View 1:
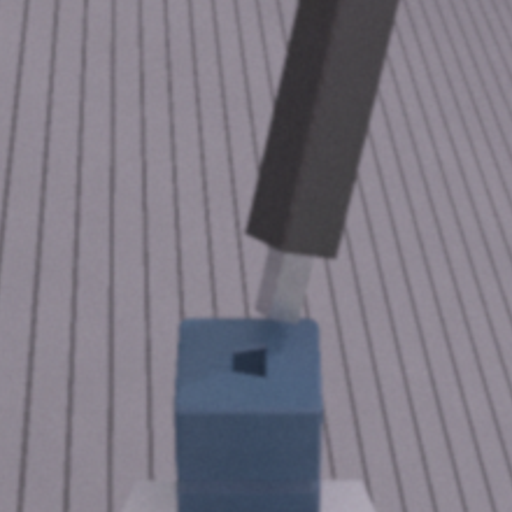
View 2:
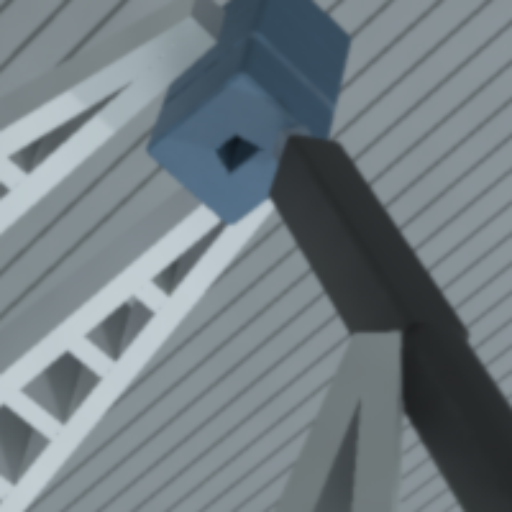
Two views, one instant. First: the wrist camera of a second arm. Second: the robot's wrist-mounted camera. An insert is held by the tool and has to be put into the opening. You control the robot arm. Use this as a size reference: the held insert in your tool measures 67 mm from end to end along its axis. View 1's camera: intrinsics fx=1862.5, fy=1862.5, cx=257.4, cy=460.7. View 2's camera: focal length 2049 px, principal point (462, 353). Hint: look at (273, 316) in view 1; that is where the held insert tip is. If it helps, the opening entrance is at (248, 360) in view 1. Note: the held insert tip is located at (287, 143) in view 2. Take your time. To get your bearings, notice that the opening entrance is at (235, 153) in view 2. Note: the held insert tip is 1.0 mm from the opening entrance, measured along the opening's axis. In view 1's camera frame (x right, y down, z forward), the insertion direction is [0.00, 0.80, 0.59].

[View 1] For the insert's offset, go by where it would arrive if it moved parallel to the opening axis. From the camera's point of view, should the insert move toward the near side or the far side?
Toward the near side.
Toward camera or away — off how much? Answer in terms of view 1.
5.4 mm away from the camera.
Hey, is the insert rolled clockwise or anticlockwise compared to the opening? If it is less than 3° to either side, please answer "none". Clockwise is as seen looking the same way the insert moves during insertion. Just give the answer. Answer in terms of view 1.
anticlockwise
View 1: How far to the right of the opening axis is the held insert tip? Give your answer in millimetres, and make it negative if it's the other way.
2.1
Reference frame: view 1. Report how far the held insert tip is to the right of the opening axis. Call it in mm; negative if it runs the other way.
2.1
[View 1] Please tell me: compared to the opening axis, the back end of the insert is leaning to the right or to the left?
right
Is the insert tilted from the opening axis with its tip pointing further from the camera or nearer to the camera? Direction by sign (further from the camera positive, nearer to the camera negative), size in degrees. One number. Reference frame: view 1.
-21
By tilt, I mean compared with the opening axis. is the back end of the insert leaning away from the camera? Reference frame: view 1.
yes
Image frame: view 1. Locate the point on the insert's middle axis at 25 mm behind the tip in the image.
(342, 25)
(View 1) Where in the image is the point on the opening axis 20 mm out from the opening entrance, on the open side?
(247, 145)
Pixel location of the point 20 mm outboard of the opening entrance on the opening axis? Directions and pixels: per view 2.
(200, 270)
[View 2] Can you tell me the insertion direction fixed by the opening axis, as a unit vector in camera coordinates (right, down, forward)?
[0.07, -0.61, 0.79]
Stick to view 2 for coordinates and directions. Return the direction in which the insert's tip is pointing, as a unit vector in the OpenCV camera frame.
[-0.35, -0.52, 0.78]
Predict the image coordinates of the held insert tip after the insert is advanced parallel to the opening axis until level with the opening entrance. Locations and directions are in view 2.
(288, 137)
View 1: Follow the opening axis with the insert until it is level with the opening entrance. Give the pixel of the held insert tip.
(273, 326)
